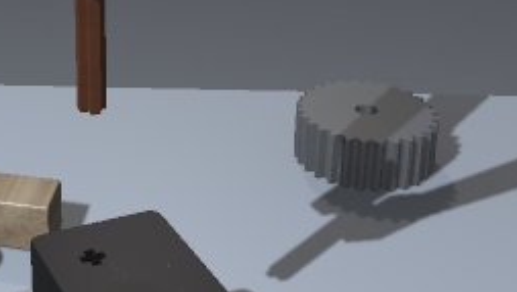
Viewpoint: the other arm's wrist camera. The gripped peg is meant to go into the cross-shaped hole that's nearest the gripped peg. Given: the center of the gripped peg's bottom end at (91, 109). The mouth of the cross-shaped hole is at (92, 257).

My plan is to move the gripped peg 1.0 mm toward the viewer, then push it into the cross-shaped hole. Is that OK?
Not yet. Turn the gripped peg 5° anticlockwise, as seen from its back end. Then make that move, and slide it straight in.

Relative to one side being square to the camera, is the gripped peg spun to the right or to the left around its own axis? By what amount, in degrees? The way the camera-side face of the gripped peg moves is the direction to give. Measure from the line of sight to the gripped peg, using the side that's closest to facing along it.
Can't tell exactly from this view: somewhere between 4° left and 27° right. A closer look or another angle would help.
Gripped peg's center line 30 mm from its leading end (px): (90, 4)
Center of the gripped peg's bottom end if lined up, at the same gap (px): (90, 111)
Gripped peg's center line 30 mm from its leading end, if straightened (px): (90, 4)
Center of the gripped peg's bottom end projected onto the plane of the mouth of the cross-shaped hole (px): (94, 255)
